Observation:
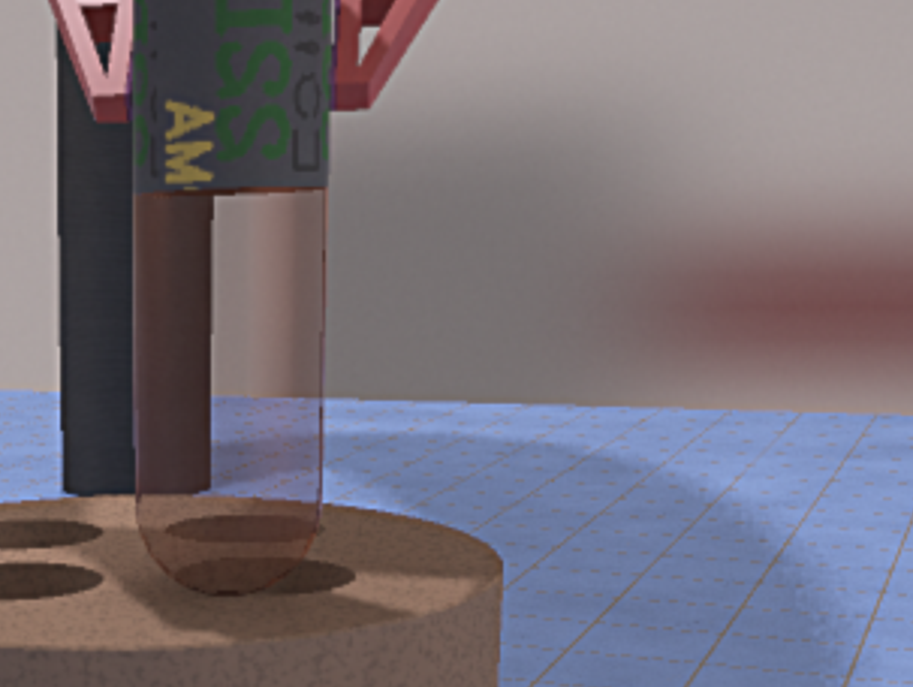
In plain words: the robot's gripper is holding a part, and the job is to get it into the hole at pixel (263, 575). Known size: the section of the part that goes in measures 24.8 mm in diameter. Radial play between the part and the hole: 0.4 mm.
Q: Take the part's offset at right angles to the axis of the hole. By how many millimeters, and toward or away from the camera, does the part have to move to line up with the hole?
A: 12.7 mm away from the camera.

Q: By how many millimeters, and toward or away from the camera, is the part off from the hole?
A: 12.7 mm toward the camera.

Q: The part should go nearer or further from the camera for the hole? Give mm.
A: Further, 12.7 mm.

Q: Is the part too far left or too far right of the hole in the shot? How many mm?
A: Left, 4.9 mm

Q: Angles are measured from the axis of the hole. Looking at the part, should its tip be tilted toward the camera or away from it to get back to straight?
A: away
